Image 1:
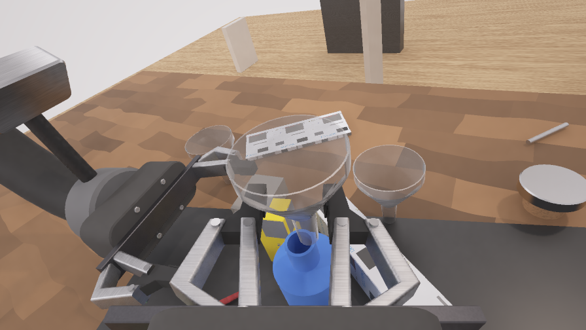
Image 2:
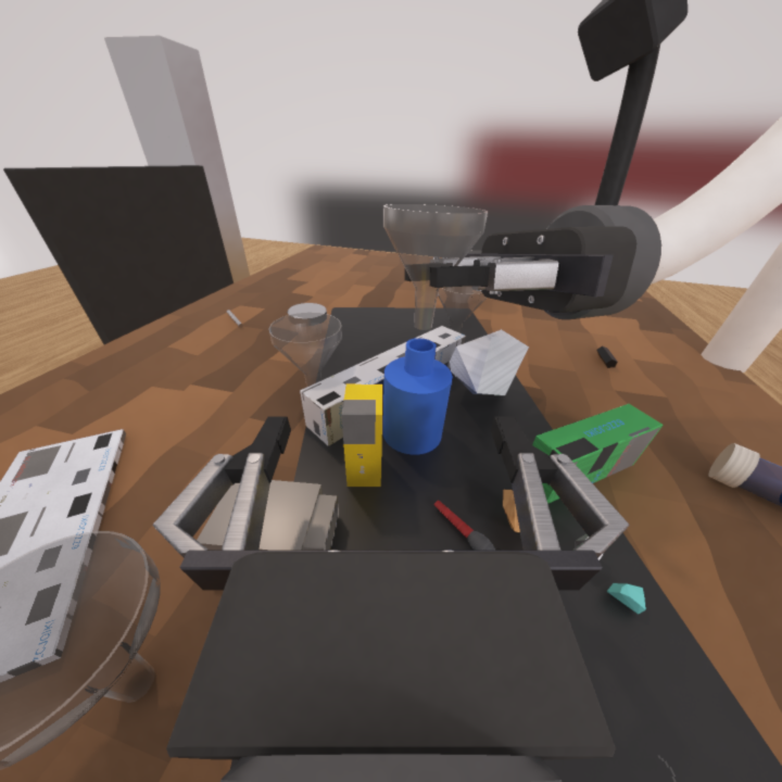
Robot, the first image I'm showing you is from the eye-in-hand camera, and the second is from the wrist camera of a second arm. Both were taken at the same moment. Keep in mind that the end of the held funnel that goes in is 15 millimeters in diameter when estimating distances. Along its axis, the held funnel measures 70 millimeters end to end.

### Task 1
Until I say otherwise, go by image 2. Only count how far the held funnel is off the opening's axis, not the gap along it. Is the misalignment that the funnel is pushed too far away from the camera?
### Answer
Yes

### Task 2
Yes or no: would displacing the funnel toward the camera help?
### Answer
Yes

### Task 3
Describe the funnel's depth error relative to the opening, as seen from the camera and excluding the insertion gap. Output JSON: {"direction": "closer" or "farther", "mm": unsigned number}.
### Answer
{"direction": "farther", "mm": 8.9}

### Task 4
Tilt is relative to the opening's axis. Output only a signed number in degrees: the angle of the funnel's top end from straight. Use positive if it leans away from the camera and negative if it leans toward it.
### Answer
2.7
